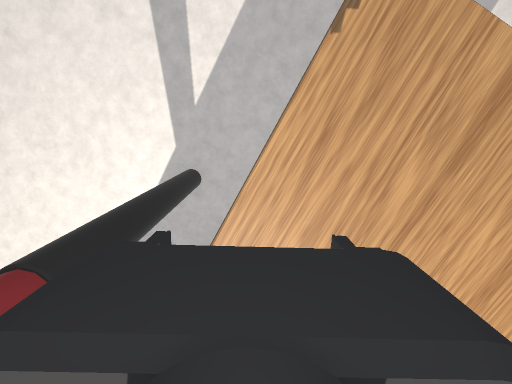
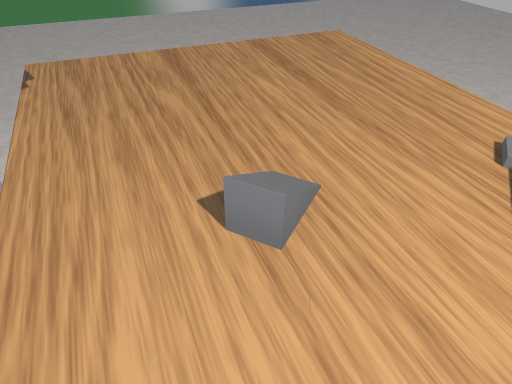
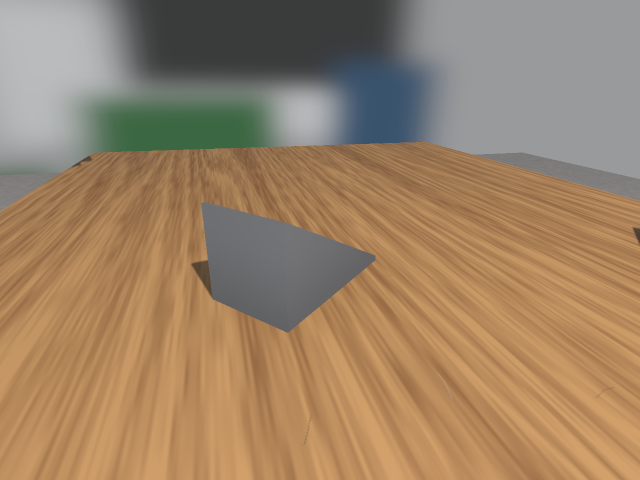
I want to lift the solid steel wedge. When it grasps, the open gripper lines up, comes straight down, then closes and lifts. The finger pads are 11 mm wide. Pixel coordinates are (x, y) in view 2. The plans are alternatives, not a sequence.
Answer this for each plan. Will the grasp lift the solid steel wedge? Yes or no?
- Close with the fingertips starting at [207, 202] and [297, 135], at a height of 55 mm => No
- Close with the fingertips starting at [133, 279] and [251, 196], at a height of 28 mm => No
